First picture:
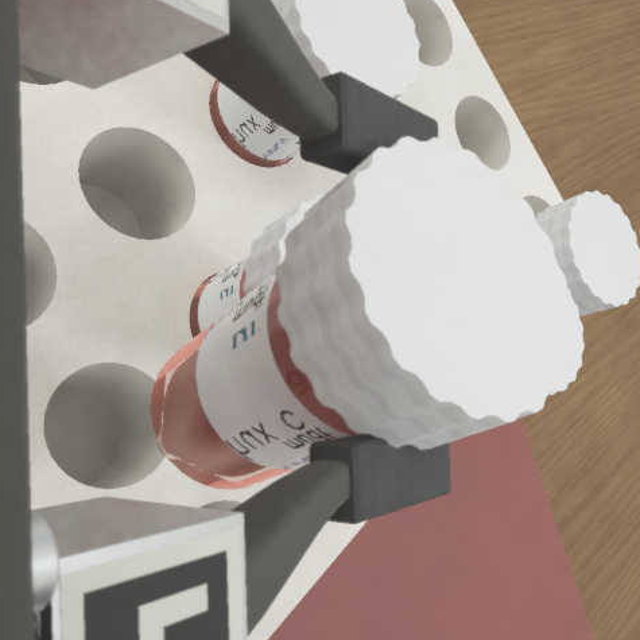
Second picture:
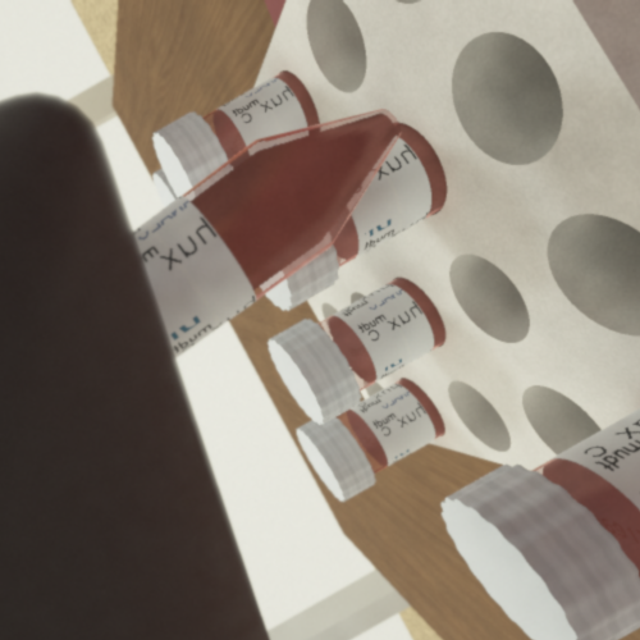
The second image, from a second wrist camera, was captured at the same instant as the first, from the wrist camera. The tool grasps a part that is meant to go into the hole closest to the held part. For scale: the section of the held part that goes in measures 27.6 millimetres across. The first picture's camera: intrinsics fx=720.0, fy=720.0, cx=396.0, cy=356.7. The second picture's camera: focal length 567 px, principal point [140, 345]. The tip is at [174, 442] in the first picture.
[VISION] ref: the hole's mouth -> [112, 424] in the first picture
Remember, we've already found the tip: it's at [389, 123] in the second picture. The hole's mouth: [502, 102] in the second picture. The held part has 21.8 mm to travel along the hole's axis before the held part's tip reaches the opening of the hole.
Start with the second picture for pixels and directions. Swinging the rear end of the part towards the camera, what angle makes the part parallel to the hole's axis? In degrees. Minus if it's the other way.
4
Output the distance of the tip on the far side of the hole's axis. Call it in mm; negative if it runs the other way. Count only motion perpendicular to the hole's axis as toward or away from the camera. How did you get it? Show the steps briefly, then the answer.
The second picture: tip at [389, 123], hole at [502, 102]
The first picture: tip at [174, 442], hole at [112, 424]
Let g be the gap along the axis, d the offset away from the second picture's camera, and s the offset downward in the second picture
s ≈ -7.7 mm
In the second picture it looks 18.3 mm out along the axis: 0.8 g + 0.61 d + 0.02 s = 18.3
In the first picture it looks 10.2 mm out along the axis: 0.31 g + 0.92 d - 0.24 s = 10.2
Solving: g = 21.7 mm, d = 1.8 mm
Answer: 1.8
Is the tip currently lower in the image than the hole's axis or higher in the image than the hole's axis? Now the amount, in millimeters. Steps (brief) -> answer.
Tip at [389, 123], hole at [502, 102]
Gap along the axis ≈ 21.8 mm
Pushed straight in, it lands at [480, 71]
Its miss has a component of 37.3 px toward the top of the picture
Scale that way ≈ 4.83 px/mm
Offset = 37.3 / 4.83 = 7.7 mm
Answer: 7.7 mm higher
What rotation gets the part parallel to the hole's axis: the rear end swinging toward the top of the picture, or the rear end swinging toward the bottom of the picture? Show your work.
Tip at [389, 123]
50 mm back along its center line: [194, 266]
If it were straight, that would be at [181, 241]
The difference has a component of 27.8 px toward the bottom of the picture
At about 4.72 px/mm, that's 27.8 / 4.72 = 5.9 mm
Its rear end leans asin(5.9 / 50) = 7° that way, so its tip points toward the top of the picture
Answer: up
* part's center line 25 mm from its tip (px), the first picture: [227, 412]
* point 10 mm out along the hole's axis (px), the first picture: [127, 420]
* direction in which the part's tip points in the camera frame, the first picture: [-0.61, 0.30, 0.73]
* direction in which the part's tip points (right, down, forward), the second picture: [0.81, -0.59, -0.08]
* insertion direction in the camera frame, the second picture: [0.87, -0.49, 0.00]
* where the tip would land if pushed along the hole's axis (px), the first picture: [137, 449]
